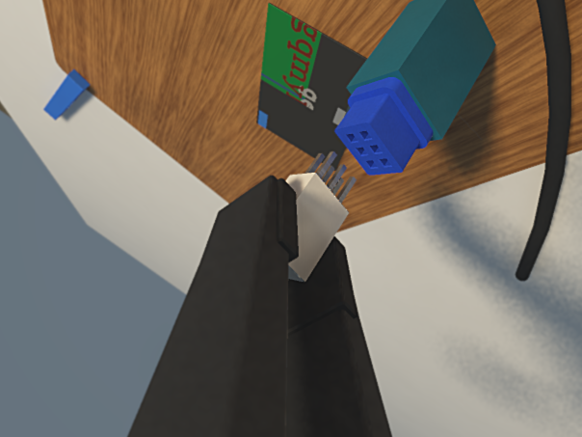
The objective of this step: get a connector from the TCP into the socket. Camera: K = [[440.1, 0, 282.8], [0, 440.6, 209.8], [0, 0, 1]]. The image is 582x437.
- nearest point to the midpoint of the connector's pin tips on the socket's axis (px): (362, 160)
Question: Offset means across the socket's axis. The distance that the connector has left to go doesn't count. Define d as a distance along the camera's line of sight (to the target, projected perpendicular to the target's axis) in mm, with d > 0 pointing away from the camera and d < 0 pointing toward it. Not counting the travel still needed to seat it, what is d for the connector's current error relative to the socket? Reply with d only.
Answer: 9.8
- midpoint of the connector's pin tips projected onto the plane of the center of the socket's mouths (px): (343, 157)
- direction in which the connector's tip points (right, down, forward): [0.53, -0.75, 0.38]
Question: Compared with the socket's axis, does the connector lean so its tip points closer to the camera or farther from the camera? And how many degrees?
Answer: 0°
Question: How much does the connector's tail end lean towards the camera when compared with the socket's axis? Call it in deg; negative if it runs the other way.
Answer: 0
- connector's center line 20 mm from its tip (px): (301, 219)
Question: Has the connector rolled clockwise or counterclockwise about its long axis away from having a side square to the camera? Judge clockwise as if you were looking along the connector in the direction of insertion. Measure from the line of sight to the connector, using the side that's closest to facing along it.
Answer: clockwise
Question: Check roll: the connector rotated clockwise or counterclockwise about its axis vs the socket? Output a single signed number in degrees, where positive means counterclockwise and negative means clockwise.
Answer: -1
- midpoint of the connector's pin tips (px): (337, 166)
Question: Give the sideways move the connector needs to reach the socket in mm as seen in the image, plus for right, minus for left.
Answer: +4.7 mm
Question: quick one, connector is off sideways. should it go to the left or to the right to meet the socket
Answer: to the right
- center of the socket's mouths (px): (368, 150)
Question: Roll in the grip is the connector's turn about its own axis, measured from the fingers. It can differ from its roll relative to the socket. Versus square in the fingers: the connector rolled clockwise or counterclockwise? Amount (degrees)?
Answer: clockwise, 1°
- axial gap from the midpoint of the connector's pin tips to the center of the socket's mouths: 3.6 mm
